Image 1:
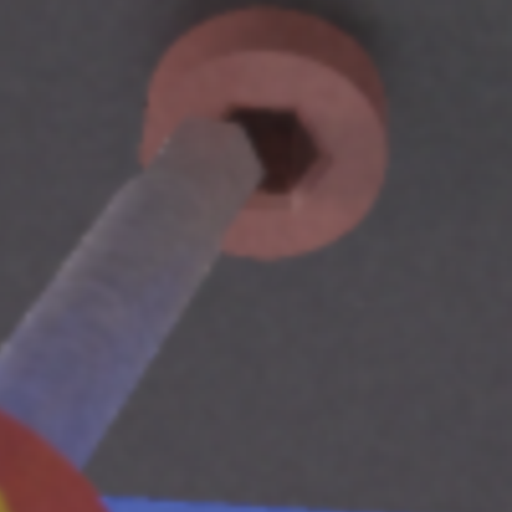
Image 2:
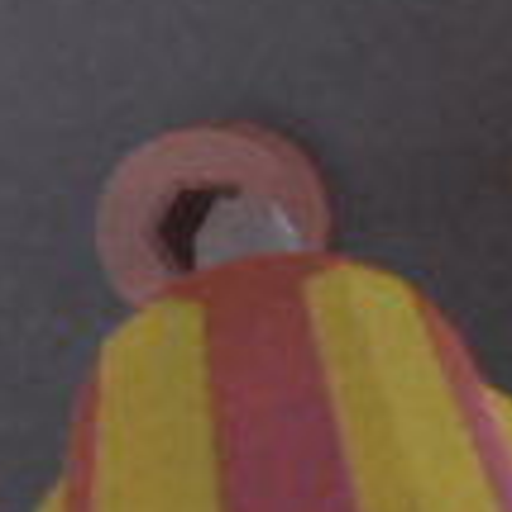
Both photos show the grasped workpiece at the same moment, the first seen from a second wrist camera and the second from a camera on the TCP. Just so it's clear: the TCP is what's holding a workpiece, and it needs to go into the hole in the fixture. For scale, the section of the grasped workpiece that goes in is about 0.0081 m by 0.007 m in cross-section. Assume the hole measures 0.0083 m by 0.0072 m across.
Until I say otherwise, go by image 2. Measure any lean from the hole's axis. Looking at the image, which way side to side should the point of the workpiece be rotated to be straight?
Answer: Right

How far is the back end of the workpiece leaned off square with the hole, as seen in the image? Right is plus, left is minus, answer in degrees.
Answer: 14.9°

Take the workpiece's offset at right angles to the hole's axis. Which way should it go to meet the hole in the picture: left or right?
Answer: Left

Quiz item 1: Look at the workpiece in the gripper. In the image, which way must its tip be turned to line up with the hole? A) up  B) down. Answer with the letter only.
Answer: B

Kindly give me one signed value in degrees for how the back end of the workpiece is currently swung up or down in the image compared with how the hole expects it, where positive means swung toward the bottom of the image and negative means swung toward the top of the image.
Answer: +4.6°

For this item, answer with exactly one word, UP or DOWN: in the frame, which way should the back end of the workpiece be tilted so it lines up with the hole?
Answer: UP
